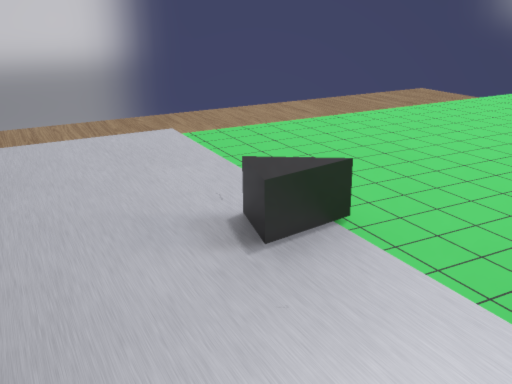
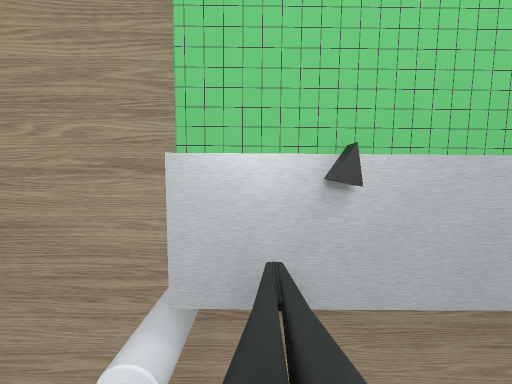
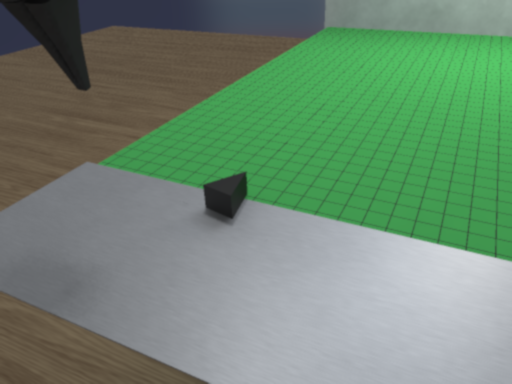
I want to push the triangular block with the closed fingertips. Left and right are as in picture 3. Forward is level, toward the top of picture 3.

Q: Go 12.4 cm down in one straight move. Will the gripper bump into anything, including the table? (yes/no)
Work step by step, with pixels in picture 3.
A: Path of the gripper's tip: (84, 88) to (113, 203)
Height above the table: 14.3 cm to 1.9 cm
Nothing is in the way.
Answer: no
